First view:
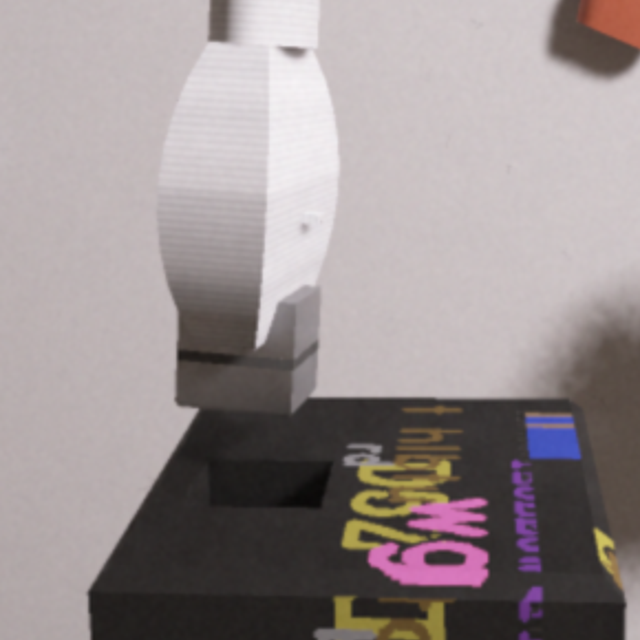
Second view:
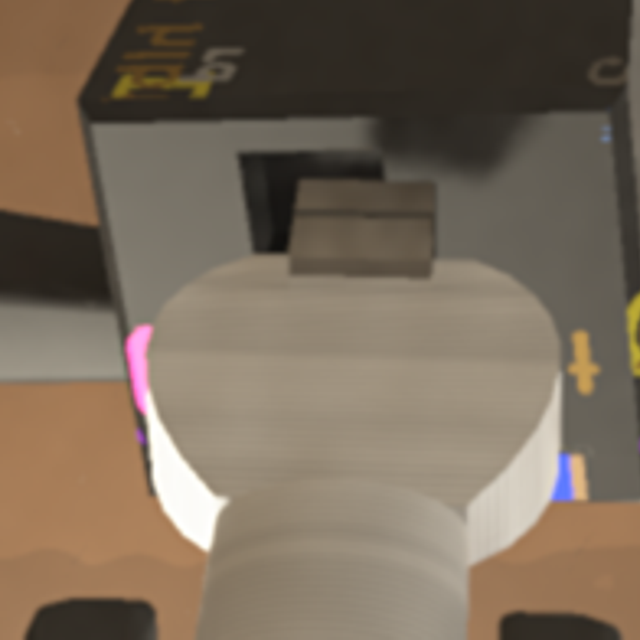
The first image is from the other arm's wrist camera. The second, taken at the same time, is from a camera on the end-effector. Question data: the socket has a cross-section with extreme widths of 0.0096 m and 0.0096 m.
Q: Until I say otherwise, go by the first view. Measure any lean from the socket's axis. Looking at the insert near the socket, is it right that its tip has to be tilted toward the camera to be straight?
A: No
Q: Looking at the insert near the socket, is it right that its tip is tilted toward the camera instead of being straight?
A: Yes
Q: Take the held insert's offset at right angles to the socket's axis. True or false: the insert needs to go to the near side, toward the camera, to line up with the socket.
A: True
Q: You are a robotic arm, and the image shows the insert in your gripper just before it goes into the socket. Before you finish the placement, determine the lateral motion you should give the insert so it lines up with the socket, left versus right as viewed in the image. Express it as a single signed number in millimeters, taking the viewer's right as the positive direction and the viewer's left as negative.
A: +1 mm
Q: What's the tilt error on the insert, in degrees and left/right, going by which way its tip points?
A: 5° left
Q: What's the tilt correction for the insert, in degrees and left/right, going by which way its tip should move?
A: 5° right
